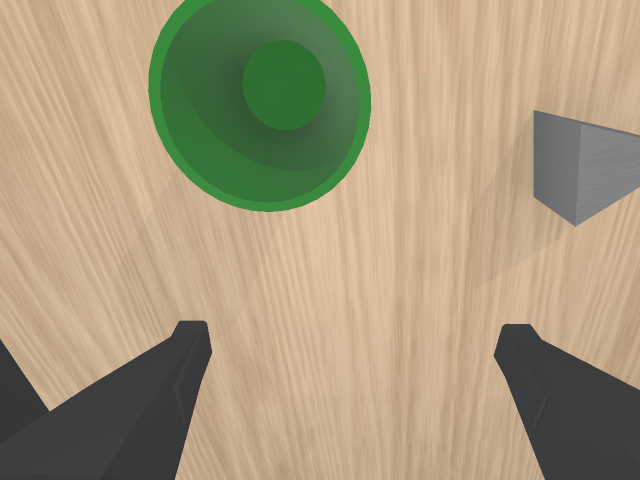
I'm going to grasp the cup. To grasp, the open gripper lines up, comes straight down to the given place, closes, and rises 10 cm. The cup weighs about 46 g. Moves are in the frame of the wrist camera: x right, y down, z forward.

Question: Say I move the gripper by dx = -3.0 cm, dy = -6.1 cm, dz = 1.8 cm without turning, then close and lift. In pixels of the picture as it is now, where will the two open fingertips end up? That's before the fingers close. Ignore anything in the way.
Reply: (147, 167) and (397, 169)

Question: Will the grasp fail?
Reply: No.
